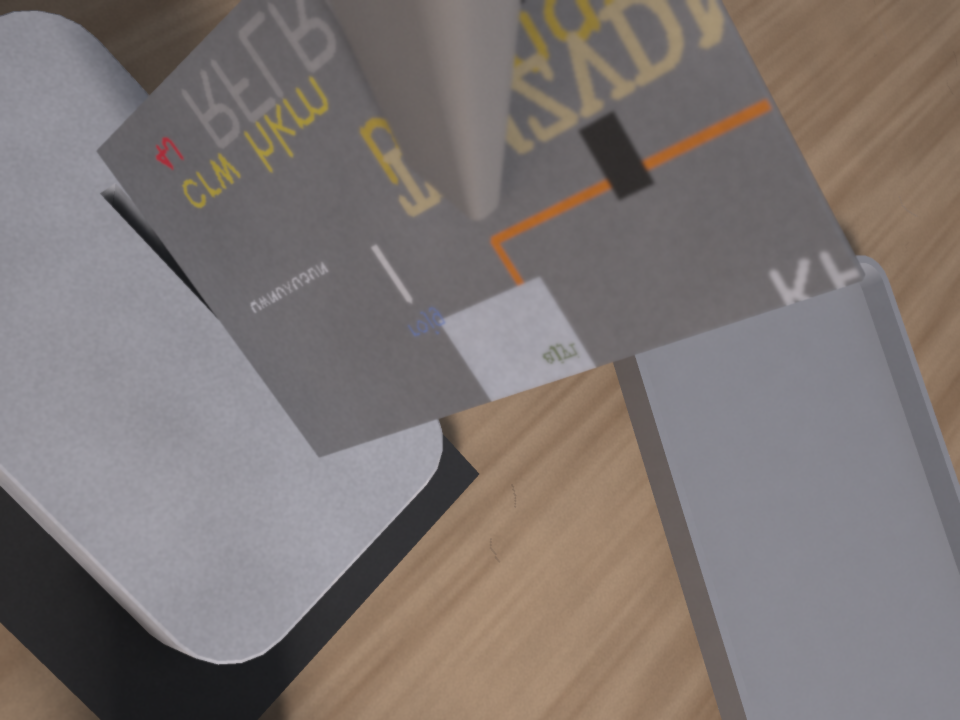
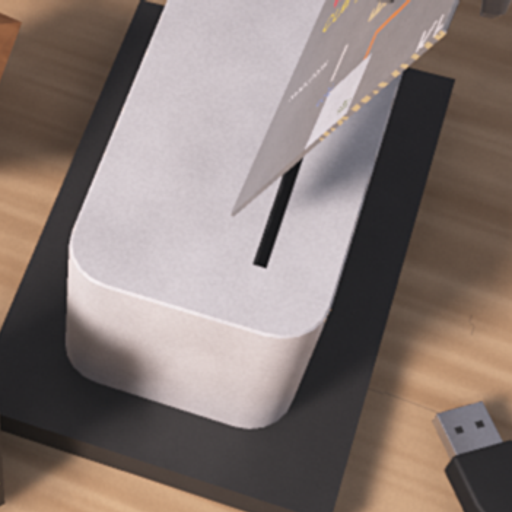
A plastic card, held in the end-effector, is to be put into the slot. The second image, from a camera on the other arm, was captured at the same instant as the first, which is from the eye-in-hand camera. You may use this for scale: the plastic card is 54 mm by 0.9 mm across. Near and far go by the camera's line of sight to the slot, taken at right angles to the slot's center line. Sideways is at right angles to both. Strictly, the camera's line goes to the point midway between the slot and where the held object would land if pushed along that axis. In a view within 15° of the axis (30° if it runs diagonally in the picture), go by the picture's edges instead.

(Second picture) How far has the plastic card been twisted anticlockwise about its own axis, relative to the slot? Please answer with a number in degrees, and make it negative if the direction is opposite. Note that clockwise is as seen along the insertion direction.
-3
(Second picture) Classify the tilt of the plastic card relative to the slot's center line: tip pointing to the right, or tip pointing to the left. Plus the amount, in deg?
left, 16°
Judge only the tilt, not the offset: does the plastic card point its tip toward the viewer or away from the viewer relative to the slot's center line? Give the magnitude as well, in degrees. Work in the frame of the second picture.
away, 12°
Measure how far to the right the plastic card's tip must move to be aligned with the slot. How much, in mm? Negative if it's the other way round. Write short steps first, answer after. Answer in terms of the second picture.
Tip at (279, 107), slot at (293, 164)
Gap along the axis ≈ 16.8 mm
Pushed straight in, it lands at (267, 155)
Its miss has a component of 28.3 px to the left
Scale that way ≈ 4.58 px/mm
Offset = 28.3 / 4.58 = 6.2 mm
Final answer: 6.2
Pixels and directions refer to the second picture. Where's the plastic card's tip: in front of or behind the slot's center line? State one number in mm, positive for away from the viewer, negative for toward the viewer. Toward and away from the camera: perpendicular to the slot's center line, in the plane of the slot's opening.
0.7
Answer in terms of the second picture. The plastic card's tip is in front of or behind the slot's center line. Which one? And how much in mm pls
behind, 0.7 mm
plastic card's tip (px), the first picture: (214, 310)
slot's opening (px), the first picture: (228, 317)
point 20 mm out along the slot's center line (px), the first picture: (251, 280)
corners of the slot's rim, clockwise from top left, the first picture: (99, 193), (115, 182), (350, 434), (338, 447)
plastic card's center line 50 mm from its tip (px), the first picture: (436, 175)
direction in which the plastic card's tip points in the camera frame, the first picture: [-0.68, 0.26, 0.68]
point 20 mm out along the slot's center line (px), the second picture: (311, 106)
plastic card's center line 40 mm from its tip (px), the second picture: (365, 21)
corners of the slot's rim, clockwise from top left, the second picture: (319, 67), (332, 71), (266, 268), (252, 264)
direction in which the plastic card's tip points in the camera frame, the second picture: [-0.15, 0.17, 0.97]
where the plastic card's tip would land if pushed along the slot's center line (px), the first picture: (198, 338)
